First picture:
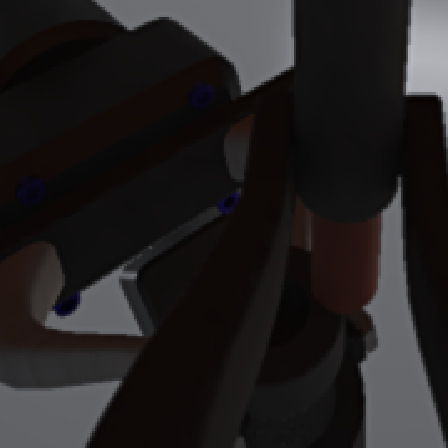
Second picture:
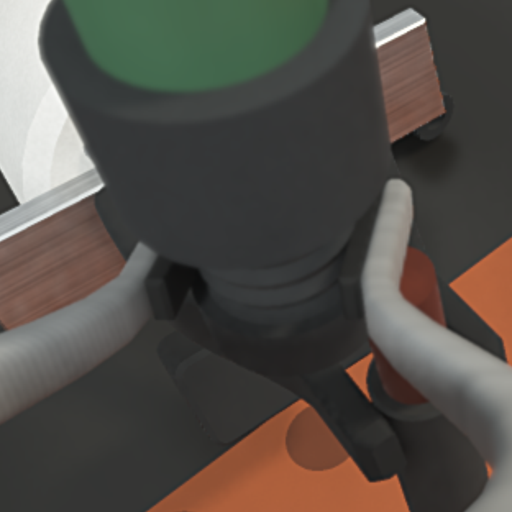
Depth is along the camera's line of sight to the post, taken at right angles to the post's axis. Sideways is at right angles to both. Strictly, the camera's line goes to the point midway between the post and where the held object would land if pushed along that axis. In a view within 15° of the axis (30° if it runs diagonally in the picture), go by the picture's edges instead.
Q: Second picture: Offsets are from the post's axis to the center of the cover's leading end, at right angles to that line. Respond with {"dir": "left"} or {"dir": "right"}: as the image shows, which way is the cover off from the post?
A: {"dir": "left"}

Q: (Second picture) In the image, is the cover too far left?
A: Yes

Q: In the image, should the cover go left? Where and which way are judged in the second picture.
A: No

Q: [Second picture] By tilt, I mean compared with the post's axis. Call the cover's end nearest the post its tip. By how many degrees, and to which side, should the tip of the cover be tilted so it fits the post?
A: 3° to the right
